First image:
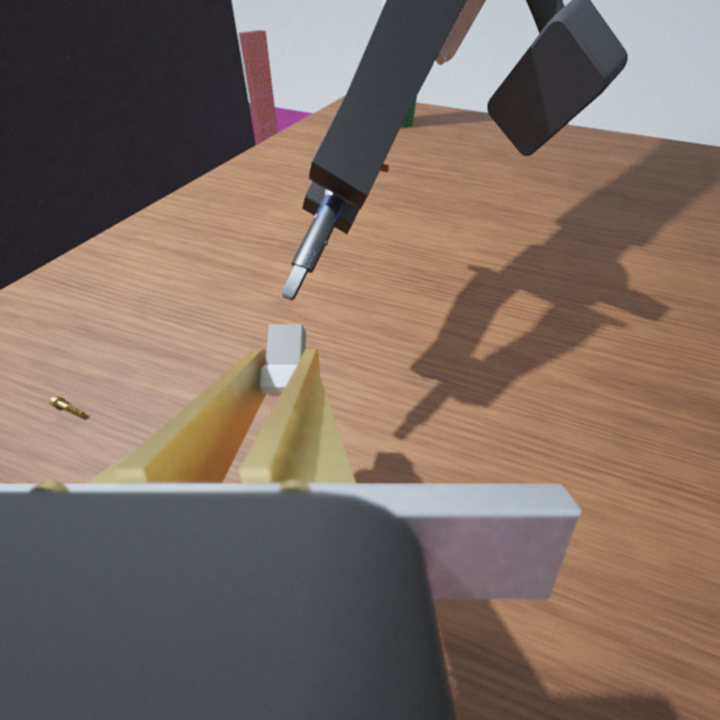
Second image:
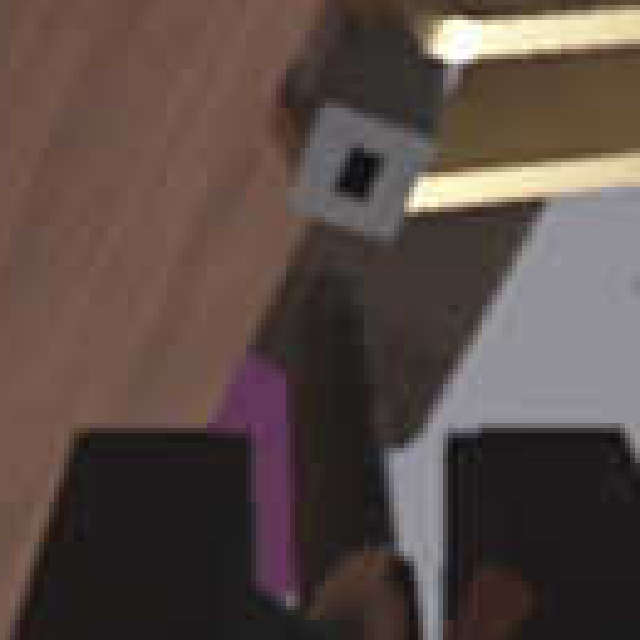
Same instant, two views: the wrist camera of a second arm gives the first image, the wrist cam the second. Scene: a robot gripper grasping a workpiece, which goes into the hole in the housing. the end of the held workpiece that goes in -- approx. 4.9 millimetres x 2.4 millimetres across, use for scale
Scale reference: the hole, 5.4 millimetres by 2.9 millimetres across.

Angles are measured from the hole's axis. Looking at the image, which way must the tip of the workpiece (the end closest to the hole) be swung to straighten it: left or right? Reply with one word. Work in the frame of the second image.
right
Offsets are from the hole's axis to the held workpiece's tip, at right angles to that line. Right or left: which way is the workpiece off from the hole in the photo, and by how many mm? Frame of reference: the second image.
Left, 0.7 mm
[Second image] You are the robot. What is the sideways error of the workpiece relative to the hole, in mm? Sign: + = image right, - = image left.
-0.7 mm
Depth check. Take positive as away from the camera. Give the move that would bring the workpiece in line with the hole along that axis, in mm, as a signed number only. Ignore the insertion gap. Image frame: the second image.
-1.3
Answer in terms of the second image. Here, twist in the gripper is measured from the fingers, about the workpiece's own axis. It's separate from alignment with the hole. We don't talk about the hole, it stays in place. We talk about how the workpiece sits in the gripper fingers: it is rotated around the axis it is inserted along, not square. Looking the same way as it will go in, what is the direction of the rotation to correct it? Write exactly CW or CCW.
CCW
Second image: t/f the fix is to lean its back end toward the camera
false
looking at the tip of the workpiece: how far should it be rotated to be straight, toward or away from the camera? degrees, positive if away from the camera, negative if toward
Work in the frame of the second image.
-22°
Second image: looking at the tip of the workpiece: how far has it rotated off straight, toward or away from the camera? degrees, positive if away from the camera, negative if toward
+22°
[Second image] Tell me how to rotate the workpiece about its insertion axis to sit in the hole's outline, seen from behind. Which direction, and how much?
Counterclockwise, 8 degrees
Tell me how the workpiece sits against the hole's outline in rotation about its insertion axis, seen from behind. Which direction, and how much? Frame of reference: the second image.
Clockwise, 8 degrees
